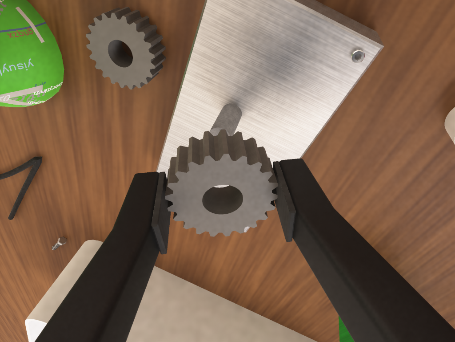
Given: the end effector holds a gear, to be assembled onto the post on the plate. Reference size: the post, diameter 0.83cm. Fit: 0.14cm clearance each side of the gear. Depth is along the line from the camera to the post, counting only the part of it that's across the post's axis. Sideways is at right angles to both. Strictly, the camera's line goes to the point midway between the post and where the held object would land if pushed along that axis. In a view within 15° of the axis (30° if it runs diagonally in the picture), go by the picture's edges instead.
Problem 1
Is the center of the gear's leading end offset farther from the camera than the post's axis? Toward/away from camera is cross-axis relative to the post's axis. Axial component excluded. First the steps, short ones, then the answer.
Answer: Leading end at (220, 173), post at (219, 137)
Gap along the axis ≈ 19.0 mm
Pushed straight on, it lands at (234, 139)
Its miss has a component of 4.7 px closer to the camera
Scale that way ≈ 2.33 px/mm
Offset = 4.7 / 2.33 = 2.0 mm
Final answer: no

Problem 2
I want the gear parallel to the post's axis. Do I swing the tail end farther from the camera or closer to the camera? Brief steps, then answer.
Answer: Leading end at (220, 173)
10 mm back along its center line: (222, 196)
If it were straight, that would be at (210, 196)
The difference has a component of 3.0 px closer to the camera
At about 2.51 px/mm, that's 3.0 / 2.51 = 1.2 mm
Its tail end leans asin(1.2 / 10) = 7° that way, so its leading end points farther from the camera
Final answer: farther

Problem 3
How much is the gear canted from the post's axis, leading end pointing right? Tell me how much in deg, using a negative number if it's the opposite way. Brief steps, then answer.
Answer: Leading end at (220, 173)
10 mm back along its center line: (222, 196)
If it were straight, that would be at (210, 196)
The difference has a component of 10.7 px right
At about 3.63 px/mm, that's 10.7 / 3.63 = 2.9 mm
Its tail end leans asin(2.9 / 10) = 17° that way, so its leading end points left
Final answer: -17

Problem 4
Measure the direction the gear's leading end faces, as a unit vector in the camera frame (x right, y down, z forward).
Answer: [-0.08, -0.63, 0.78]

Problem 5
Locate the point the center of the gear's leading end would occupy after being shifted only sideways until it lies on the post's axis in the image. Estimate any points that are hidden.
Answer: (202, 171)
